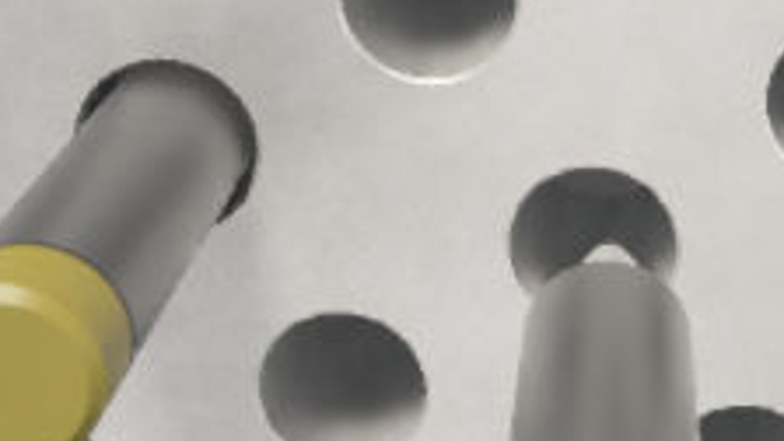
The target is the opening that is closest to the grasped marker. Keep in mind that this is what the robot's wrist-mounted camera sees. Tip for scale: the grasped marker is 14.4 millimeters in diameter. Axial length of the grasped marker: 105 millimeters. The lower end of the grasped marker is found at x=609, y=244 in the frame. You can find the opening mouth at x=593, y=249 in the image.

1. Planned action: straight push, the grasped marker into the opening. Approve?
No. Move the grasped marker 1.6 mm left and 2.9 mm away from the camera. Then slide it straight in.
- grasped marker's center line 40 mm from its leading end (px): x=605, y=402
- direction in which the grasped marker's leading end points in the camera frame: [-0.09, -0.37, 0.92]
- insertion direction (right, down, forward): [-0.08, -0.37, 0.92]
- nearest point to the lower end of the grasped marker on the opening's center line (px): x=591, y=271
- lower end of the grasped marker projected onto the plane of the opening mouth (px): x=611, y=222
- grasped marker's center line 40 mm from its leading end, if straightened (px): x=601, y=402
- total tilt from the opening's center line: 0 degrees
